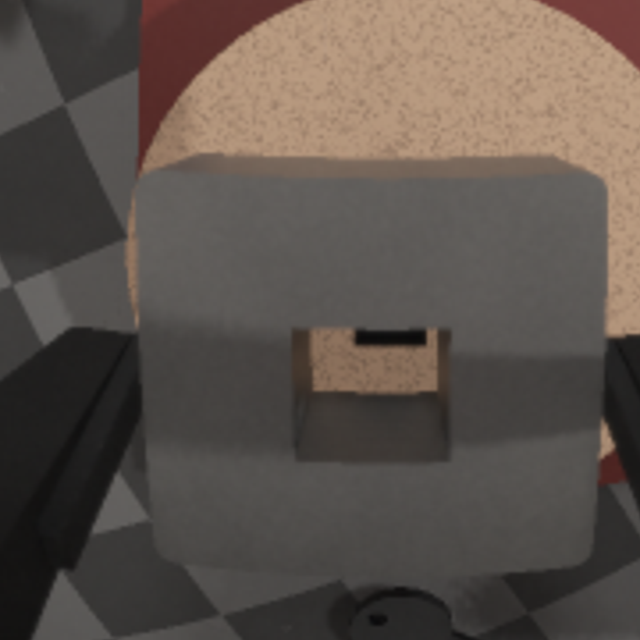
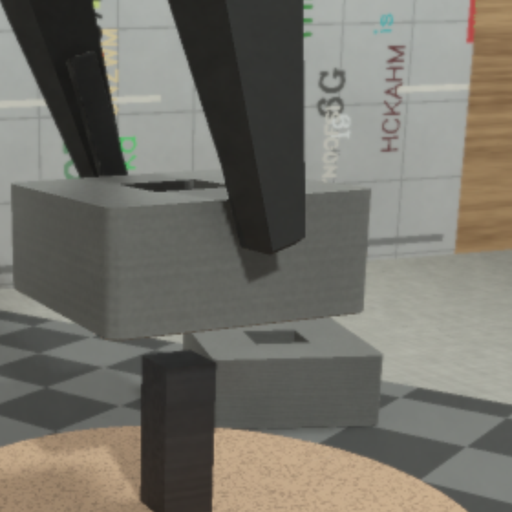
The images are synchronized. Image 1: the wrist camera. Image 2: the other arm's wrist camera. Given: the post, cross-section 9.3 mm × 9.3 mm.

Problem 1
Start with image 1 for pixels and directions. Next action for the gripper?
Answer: It's lined up and straight, so slide it straight on.
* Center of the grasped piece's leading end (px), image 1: [374, 337]
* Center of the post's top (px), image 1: [389, 314]
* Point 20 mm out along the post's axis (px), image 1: [390, 366]
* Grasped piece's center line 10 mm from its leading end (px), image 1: [373, 366]
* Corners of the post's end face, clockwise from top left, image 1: [353, 280], [426, 280], [426, 346], [353, 346]
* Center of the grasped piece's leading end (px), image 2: [174, 299]
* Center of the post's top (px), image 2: [178, 358]
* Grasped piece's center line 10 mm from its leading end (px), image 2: [175, 241]
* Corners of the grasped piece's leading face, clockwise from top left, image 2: [10, 287], [222, 267], [369, 312], [109, 342]
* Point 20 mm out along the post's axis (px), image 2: [180, 243]
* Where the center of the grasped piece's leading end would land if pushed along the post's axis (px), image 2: [173, 356]
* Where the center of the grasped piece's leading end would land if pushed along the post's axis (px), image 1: [375, 313]
